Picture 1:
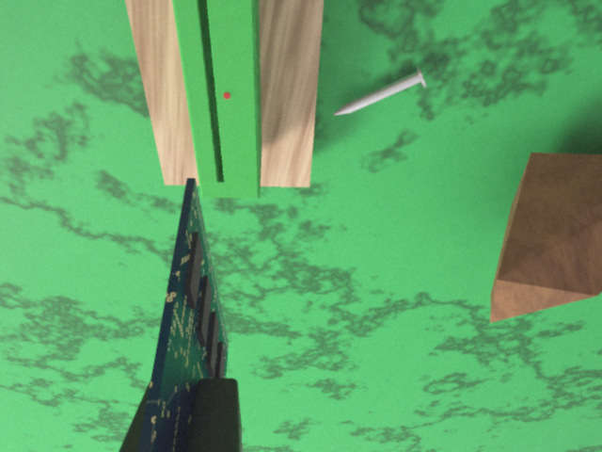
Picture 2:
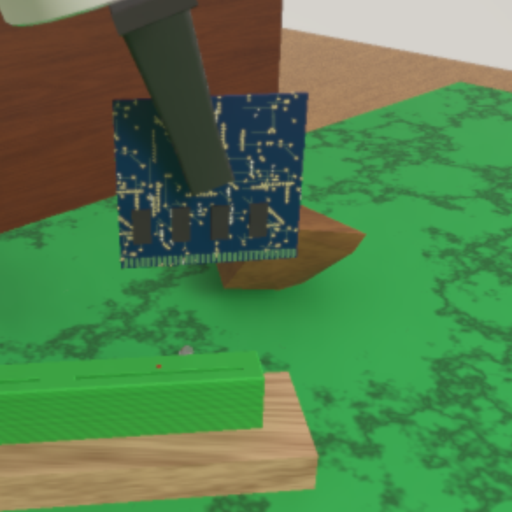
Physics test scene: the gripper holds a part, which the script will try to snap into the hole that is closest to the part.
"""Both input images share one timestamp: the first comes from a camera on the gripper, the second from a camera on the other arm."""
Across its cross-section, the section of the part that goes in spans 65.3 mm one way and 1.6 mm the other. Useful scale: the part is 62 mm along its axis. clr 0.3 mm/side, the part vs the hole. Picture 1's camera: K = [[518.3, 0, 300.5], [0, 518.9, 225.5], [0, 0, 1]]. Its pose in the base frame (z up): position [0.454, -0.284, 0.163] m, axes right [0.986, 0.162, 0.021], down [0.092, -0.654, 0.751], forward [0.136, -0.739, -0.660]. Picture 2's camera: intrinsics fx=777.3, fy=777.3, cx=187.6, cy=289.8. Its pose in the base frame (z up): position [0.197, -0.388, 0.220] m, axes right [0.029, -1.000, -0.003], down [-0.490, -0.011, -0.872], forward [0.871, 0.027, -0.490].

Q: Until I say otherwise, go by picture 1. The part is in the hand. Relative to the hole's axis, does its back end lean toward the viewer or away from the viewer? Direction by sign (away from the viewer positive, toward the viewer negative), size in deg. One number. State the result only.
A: 0
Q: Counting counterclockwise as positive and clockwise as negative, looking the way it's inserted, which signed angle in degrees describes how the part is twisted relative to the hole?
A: 2°
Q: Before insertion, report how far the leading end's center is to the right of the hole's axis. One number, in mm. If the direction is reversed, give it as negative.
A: 6
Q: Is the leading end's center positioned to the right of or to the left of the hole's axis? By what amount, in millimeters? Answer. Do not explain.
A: right, 6 mm
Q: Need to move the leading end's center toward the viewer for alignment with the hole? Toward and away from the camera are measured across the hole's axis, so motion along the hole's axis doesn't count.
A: yes
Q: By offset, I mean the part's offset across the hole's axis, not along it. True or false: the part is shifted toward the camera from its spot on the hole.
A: False
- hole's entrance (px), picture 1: [211, 94]
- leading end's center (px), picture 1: [212, 275]
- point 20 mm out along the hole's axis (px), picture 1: [204, 142]
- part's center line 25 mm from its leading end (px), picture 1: [201, 372]
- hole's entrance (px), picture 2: [159, 372]
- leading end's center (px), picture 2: [209, 262]
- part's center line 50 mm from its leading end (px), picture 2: [211, 130]
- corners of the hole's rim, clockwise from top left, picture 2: [77, 375], [240, 366], [241, 369], [76, 379]
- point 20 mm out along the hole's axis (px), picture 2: [158, 329]
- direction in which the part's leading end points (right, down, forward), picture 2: [0.00, 0.87, 0.49]
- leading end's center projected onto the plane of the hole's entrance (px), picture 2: [208, 366]
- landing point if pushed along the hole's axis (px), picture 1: [226, 150]
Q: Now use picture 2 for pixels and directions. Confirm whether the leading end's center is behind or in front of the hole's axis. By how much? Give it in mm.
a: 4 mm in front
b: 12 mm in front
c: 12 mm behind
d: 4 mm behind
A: d
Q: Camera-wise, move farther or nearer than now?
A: Nearer
